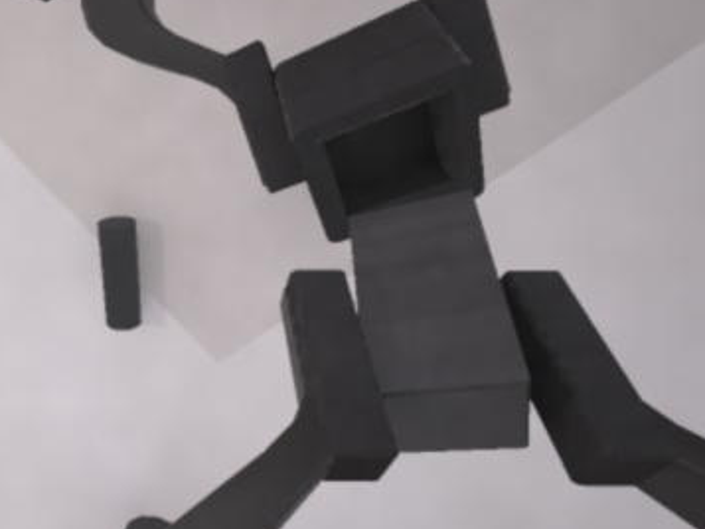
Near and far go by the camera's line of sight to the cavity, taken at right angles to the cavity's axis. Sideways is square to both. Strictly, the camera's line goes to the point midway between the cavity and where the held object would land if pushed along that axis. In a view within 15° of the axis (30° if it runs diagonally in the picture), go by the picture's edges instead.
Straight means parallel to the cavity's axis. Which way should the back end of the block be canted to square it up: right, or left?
It should be canted right.
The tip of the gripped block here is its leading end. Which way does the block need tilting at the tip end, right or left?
Left
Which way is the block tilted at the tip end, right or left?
Right
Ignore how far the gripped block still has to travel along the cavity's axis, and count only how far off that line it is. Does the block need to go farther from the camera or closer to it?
Closer to the camera, by 5.0 mm.
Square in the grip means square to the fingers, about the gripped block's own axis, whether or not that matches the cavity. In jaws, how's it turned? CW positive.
-26°
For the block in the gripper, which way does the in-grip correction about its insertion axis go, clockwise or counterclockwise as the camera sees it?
clockwise
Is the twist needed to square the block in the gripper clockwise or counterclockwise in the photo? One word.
clockwise
